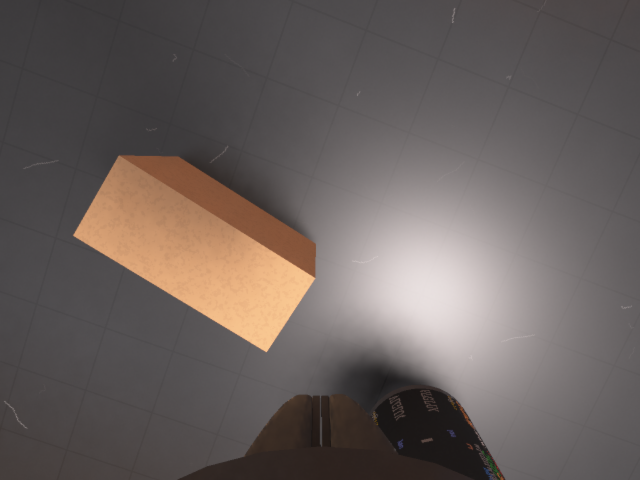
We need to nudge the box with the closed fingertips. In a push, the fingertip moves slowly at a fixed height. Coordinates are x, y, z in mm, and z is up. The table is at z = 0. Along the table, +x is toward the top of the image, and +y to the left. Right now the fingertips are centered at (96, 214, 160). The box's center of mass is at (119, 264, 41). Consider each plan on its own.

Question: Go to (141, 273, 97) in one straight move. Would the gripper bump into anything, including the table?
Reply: No

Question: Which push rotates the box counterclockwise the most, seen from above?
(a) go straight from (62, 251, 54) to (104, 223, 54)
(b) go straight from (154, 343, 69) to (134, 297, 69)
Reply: (a)

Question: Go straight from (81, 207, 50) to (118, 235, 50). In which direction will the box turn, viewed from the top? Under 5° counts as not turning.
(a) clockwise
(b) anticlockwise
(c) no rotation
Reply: b
